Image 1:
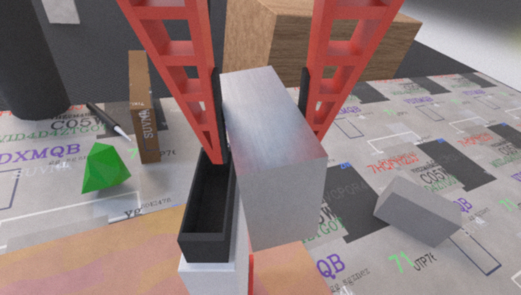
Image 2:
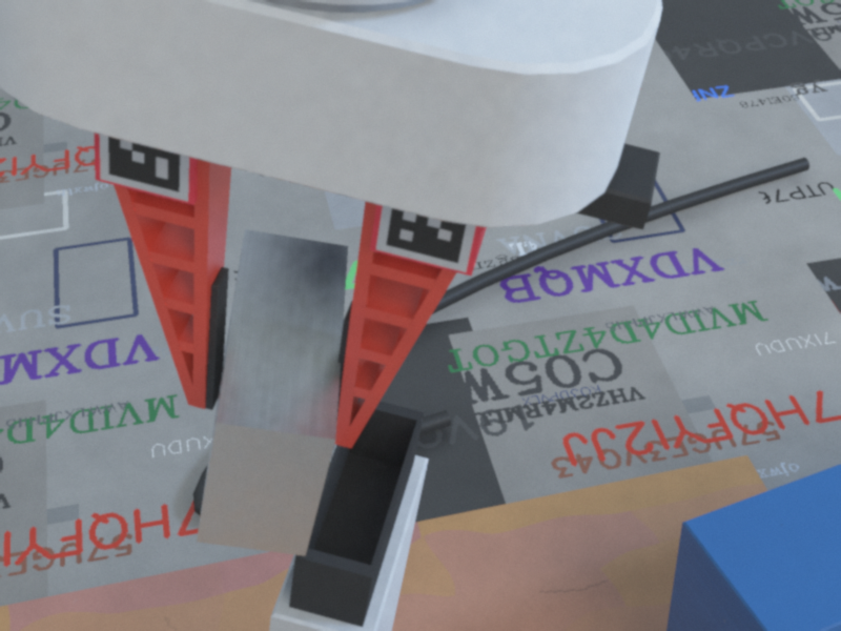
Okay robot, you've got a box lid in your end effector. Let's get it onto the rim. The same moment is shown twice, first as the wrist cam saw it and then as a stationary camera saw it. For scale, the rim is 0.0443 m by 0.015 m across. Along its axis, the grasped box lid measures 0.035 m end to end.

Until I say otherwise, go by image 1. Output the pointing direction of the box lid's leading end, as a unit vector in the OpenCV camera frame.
[0.08, 0.74, 0.66]
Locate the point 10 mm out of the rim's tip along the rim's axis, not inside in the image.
(207, 167)
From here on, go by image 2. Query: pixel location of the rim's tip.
(363, 480)
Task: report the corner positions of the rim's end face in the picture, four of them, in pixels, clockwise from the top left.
(355, 394), (424, 412), (372, 577), (295, 556)
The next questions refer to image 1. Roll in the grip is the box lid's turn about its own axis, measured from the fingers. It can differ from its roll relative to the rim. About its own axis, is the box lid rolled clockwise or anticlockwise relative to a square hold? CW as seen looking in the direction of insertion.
Anticlockwise
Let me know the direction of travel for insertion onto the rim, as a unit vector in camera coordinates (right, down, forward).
[0.00, 0.74, 0.67]
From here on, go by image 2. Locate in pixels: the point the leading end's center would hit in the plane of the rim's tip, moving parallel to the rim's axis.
(262, 452)
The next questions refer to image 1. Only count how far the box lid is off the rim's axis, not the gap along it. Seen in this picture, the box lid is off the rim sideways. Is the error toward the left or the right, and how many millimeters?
Toward the right, 20.8 mm
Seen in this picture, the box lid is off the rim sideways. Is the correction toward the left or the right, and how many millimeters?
Toward the left, 20.8 mm
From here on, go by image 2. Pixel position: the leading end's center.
(262, 447)
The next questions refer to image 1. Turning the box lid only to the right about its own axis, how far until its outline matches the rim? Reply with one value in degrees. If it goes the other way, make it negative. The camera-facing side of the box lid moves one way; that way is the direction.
-13
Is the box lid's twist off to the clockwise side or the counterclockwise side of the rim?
counterclockwise
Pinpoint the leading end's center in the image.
(266, 183)
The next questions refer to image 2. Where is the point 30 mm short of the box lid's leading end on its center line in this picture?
(283, 344)
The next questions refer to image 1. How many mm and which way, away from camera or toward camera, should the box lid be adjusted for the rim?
3.1 mm away from the camera.
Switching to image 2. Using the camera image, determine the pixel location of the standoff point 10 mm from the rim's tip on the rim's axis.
(368, 447)
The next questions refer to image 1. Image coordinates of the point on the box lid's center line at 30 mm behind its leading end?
(259, 118)
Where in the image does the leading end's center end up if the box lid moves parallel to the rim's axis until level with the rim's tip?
(265, 186)
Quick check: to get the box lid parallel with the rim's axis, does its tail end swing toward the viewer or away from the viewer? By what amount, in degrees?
Toward, 1°
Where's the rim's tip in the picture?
(210, 185)
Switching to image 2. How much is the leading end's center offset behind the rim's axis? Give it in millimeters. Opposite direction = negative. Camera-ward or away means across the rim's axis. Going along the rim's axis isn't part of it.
4.1
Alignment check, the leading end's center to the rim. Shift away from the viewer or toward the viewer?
Toward
